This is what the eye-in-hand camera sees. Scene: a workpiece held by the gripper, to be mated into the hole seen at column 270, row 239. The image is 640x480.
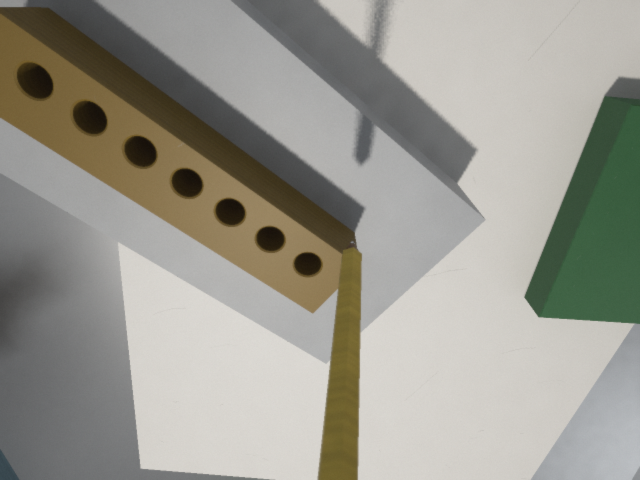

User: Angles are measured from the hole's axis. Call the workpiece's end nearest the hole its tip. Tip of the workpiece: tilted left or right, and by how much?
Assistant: Right by 6°
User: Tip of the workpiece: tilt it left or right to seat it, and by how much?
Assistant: Left by 6°
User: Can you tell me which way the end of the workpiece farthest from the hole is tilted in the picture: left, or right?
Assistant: Left
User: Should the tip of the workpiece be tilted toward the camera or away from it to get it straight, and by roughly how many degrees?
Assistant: Toward the camera, 2°
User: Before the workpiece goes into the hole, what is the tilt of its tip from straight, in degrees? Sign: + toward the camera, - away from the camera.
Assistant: -2°
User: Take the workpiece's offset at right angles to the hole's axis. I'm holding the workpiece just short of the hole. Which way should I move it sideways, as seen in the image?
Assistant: Left.
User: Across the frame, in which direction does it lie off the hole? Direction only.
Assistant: right
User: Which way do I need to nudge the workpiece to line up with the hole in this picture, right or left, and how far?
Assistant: Left, 34.5 mm
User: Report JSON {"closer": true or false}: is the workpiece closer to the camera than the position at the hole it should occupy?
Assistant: {"closer": true}
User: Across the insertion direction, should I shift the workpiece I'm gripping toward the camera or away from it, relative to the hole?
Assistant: I should shift it away from the camera.
